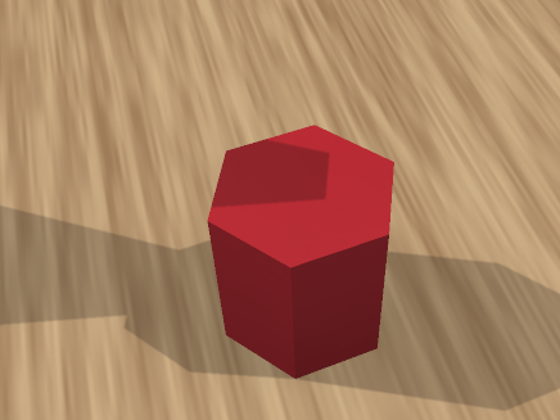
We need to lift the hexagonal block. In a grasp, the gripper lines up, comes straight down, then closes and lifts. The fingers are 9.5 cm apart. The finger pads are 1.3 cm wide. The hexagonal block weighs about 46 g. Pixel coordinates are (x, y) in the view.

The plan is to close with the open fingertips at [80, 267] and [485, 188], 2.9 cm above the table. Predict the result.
It's held firmly, and lifts cleanly.
